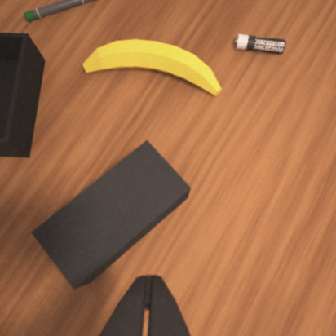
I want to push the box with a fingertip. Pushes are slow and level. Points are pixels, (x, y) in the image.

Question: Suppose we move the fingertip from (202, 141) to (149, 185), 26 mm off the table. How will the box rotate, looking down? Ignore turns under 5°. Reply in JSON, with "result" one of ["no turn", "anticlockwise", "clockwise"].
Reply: {"result": "no turn"}
